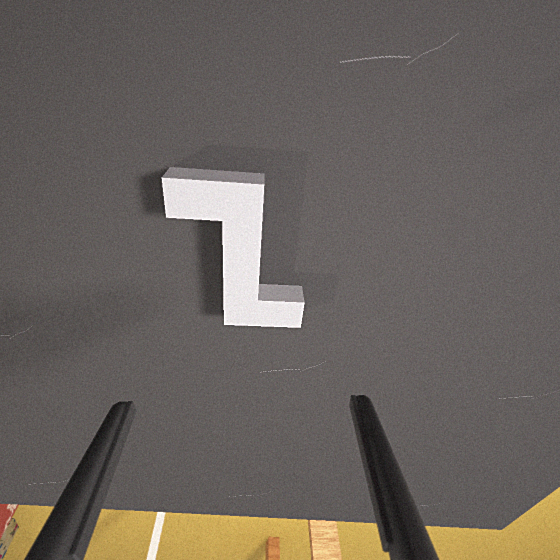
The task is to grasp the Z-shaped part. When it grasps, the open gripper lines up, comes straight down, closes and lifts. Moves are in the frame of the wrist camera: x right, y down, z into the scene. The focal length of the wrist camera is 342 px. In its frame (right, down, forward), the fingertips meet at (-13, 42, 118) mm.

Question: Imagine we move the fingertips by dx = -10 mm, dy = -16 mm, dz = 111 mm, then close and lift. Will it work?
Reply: No
